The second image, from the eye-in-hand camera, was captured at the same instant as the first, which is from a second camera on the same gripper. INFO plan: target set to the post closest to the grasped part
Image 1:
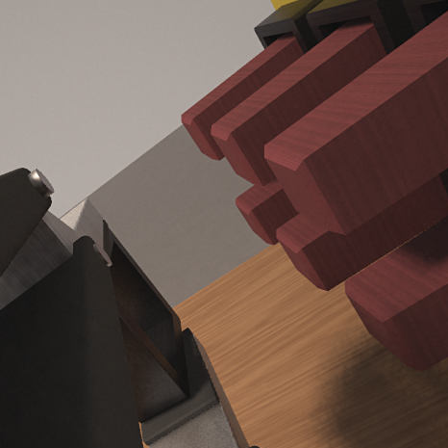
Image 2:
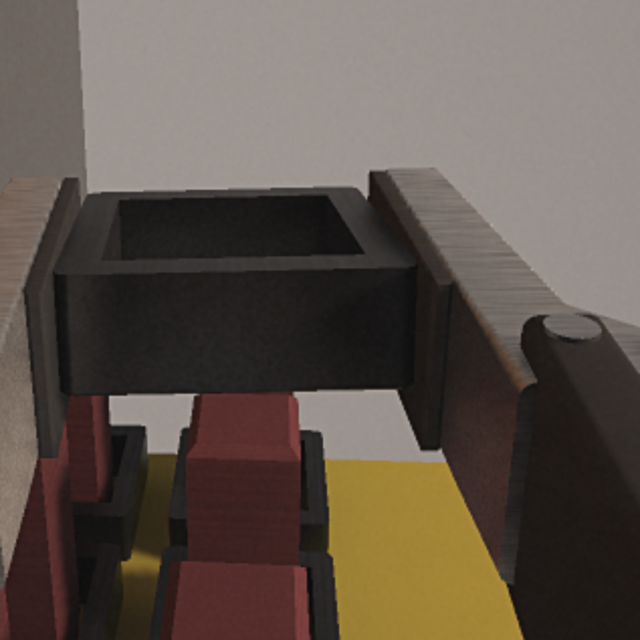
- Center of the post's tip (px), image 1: [295, 192]
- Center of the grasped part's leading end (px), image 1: [143, 302]
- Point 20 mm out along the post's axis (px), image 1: [226, 240]
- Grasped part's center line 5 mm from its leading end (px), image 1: [128, 311]
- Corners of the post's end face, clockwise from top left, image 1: [264, 157], [295, 171], [329, 231], [295, 210]
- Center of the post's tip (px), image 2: [235, 605]
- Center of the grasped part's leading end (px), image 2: [228, 328]
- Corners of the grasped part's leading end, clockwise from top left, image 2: [92, 283], [354, 277], [417, 390], [57, 397]
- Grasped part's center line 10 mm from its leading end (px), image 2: [227, 255]
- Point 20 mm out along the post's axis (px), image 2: [234, 493]
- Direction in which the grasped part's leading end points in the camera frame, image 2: [0.03, 0.97, 0.23]
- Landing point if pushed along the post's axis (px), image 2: [231, 608]
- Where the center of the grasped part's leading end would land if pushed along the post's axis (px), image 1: [298, 195]
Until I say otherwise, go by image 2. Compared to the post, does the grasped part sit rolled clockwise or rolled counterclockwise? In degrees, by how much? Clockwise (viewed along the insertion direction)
5 degrees counterclockwise
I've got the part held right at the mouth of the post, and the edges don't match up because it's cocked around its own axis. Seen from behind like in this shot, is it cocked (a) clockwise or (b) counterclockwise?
b
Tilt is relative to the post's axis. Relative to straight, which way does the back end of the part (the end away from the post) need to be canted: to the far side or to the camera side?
Camera side
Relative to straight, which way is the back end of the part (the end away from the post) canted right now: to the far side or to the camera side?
Far side
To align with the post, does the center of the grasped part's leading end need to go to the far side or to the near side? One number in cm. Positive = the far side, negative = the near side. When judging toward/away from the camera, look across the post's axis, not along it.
0.1
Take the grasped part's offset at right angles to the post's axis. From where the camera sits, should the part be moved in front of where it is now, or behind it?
behind
